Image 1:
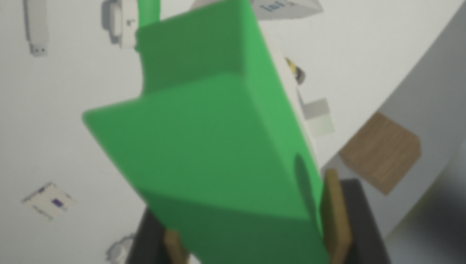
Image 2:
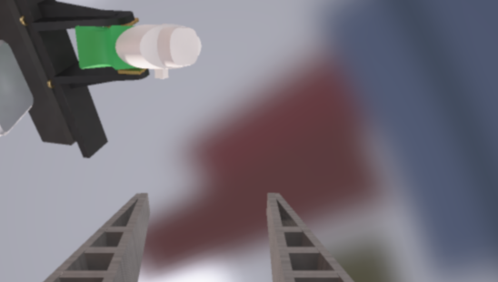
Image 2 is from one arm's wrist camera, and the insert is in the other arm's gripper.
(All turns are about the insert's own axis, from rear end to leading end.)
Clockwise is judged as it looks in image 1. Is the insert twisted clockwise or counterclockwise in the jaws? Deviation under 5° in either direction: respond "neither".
counterclockwise
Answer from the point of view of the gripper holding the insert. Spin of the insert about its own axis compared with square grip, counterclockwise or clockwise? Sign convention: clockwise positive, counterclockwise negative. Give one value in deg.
-20
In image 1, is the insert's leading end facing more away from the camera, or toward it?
away
